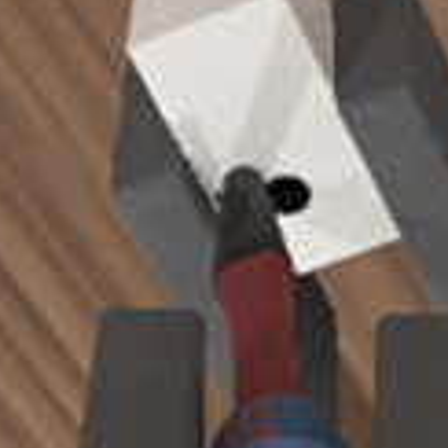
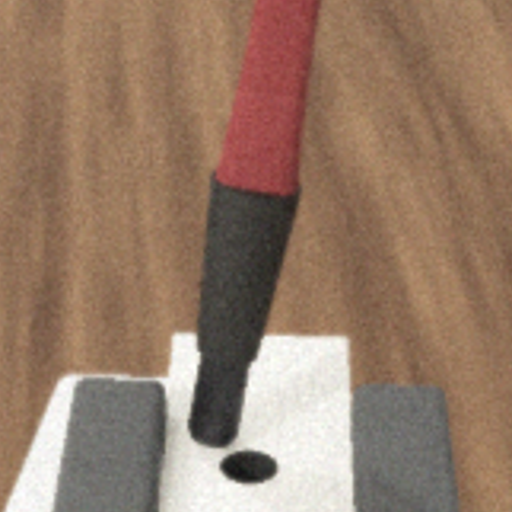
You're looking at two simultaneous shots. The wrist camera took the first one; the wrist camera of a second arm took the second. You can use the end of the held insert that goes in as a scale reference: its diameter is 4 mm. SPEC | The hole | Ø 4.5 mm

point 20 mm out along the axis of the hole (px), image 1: [283, 328]

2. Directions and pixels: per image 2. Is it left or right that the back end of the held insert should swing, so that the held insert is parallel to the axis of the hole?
left

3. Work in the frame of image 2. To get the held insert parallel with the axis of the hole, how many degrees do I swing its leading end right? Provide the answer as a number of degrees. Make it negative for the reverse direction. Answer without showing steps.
8.4
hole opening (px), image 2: [249, 467]
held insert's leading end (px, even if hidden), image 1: [243, 182]
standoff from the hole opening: 0.5 mm

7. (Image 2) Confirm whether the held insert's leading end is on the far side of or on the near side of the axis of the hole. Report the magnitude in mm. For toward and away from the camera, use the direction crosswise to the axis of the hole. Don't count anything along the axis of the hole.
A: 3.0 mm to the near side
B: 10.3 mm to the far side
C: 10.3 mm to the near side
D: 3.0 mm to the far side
D

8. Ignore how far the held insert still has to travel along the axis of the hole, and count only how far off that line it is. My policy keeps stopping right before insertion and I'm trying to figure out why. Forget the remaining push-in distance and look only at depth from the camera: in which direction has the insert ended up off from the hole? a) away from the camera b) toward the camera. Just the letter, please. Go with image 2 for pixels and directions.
a

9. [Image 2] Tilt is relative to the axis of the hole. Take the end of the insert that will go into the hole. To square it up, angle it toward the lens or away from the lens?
Away from the lens

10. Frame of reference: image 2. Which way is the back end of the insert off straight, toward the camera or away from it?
Away from the camera, by 7.8°.
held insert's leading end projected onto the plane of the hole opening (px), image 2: [211, 443]
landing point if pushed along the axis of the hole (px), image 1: [243, 180]
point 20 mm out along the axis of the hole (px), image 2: [254, 230]
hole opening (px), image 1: [287, 194]
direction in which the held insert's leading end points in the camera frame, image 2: [-0.17, 0.95, 0.26]
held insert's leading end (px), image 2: [211, 438]
